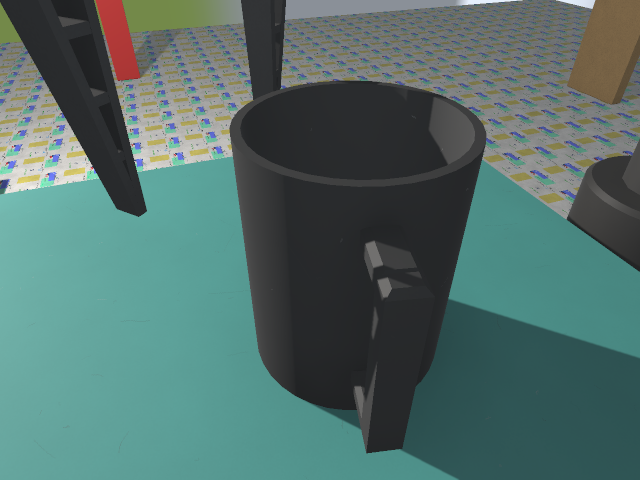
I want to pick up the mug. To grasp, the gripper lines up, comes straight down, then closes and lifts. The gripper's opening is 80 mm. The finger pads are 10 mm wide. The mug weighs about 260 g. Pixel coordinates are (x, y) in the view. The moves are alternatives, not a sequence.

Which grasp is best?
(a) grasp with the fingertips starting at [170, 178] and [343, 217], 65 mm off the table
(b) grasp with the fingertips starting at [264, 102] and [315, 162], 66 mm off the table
(a)

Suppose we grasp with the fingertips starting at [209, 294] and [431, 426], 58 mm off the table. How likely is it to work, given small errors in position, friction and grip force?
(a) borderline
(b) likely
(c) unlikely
c

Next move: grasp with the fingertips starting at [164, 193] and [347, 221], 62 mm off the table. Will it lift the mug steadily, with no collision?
Yes

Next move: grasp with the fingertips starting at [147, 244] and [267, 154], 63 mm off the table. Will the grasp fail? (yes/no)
yes

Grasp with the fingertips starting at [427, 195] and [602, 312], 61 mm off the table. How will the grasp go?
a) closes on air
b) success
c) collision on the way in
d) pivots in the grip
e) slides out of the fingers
c

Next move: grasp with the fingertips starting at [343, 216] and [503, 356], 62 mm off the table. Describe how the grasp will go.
It's held firmly, and lifts cleanly.
